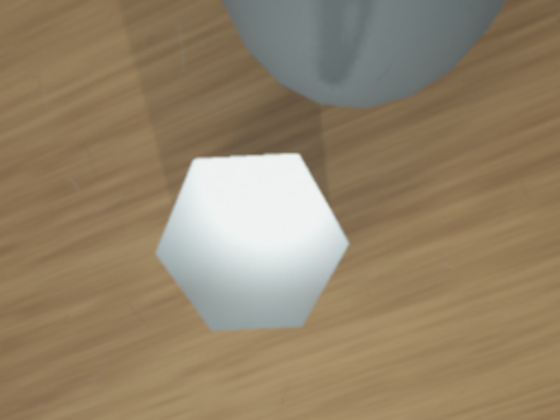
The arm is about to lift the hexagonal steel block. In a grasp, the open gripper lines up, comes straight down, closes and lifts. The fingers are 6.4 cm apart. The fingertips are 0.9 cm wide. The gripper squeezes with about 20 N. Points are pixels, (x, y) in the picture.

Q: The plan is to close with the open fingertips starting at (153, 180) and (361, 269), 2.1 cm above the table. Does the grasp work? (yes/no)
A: yes
